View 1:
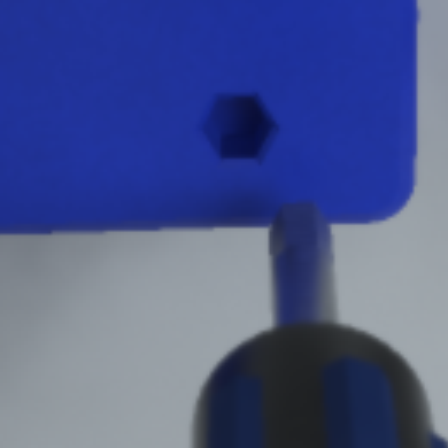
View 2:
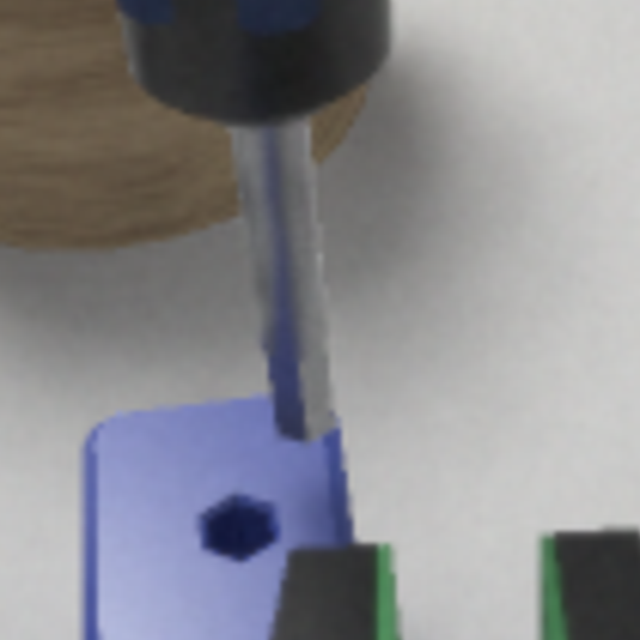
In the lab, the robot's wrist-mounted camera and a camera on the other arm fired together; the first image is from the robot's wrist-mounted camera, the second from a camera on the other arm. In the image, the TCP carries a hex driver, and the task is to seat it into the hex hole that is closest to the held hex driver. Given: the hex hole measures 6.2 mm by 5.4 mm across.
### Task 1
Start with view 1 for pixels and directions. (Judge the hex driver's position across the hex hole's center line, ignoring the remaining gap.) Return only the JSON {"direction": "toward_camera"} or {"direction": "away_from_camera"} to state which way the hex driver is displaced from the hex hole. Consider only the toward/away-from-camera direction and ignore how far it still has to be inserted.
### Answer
{"direction": "away_from_camera"}
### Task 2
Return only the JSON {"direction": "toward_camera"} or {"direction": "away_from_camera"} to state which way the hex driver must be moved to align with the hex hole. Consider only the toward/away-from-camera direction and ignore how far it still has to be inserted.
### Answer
{"direction": "toward_camera"}
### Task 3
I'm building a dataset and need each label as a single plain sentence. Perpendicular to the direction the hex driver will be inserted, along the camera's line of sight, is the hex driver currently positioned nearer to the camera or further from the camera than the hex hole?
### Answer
It is positioned further from the camera.
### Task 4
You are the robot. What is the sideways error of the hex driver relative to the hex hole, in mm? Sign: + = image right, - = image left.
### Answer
+5.2 mm
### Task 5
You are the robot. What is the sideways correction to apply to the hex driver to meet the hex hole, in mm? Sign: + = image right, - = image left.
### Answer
-5.2 mm
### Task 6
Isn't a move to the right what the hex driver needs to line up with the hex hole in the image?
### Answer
No
